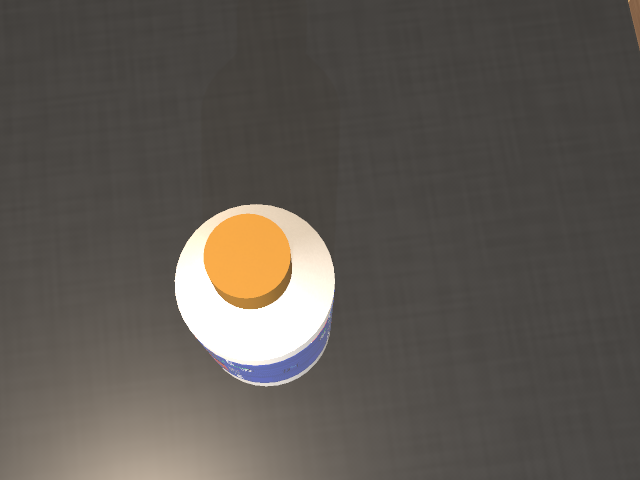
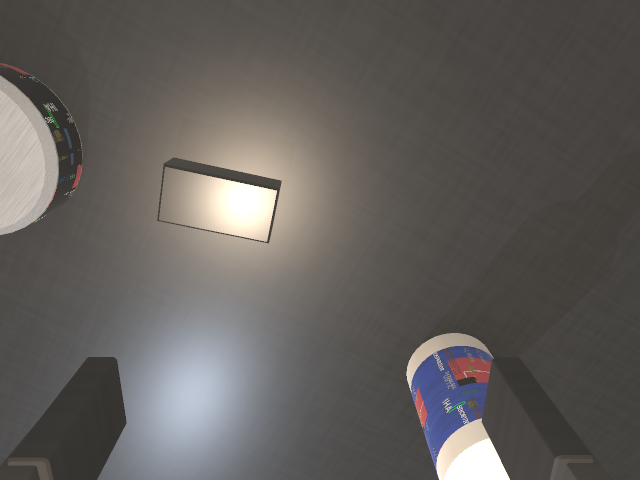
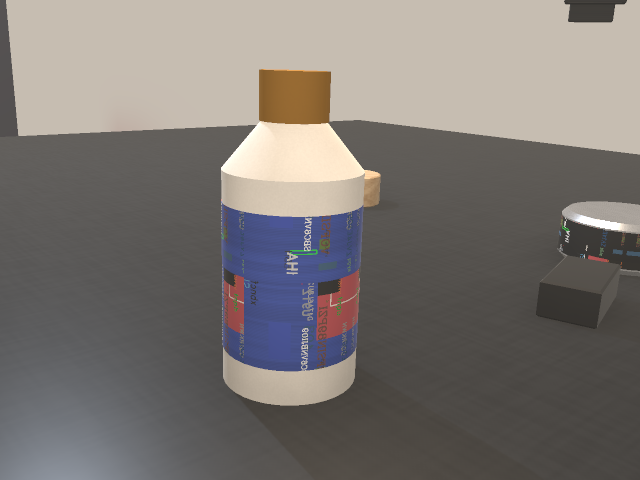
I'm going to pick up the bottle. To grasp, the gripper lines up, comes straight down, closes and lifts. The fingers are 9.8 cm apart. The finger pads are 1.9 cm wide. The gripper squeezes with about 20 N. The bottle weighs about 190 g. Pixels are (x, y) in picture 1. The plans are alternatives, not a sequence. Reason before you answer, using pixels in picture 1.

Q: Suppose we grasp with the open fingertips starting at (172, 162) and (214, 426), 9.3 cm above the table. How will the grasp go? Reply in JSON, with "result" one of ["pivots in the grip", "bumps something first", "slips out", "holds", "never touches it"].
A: Way in: clear.
The fingers overlap it by 3.6 cm from their tips.
They meet a corner or a slope.
That's too steep for friction to hold.
Answer: {"result": "slips out"}

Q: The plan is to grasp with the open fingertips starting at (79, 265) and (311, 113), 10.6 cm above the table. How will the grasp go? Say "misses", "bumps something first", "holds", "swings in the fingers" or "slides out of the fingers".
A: Way in: clear.
Between the pads: nothing. They close 1.1 cm to the side of it.
Answer: misses

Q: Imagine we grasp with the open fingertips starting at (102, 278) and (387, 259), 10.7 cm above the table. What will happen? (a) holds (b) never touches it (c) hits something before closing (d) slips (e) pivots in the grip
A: Way in: clear.
The fingers overlap it by 2.2 cm from their tips.
Width at the pads: 2.8 cm
Once gripped, the pads press on it about 20° from head-on.
Weight: about 190 g
Center of mass: (260, 300), 0.1 cm horizontally from the middle of where it's gripped
The pads can hold that.
Answer: a

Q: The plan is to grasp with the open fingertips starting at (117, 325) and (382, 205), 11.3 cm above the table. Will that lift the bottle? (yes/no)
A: Way in: clear.
The fingers overlap it by 1.6 cm from their tips.
Width at the pads: 2.7 cm
Once gripped, the pads press on it head-on.
Weight: about 190 g
Center of mass: (260, 300), 0.1 cm horizontally from the middle of where it's gripped
The pads can hold that.
Answer: yes

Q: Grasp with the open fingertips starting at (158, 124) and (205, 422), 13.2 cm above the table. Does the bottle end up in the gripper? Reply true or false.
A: Way in: clear.
Between the pads: nothing. They close 0.4 cm short of it.
Answer: false
